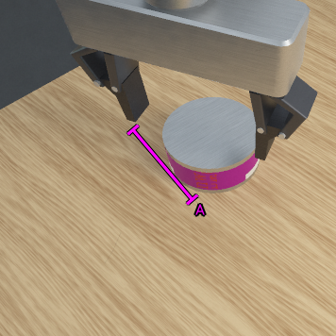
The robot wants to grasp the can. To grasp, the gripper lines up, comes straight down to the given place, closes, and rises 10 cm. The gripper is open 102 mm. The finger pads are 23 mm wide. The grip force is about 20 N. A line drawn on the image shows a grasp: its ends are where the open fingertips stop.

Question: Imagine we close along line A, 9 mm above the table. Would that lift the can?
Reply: No
